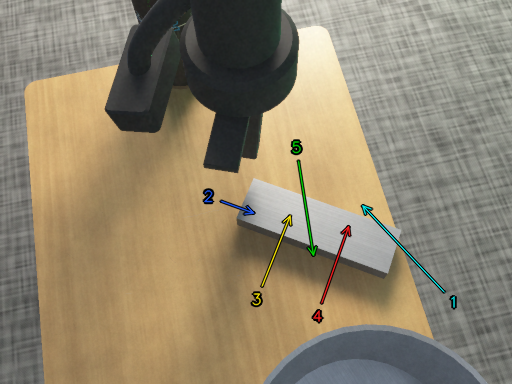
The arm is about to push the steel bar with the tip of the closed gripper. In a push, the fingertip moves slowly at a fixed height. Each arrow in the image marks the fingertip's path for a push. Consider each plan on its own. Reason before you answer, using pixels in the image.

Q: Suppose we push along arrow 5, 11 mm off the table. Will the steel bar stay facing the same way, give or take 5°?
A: Center of mass: (317, 227)
Path: (298, 160) to (313, 255)
Looking along the push, its line passes 7 mm right of the center of mass.
Pushing on the right turns it counterclockwise.
Answer: No.

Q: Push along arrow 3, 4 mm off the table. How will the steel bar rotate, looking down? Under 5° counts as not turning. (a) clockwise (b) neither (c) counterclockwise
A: Center of mass: (317, 227)
Path: (262, 286) to (289, 216)
Looking along the push, its line passes 24 mm left of the center of mass.
Pushing on the left turns it clockwise.
Answer: a
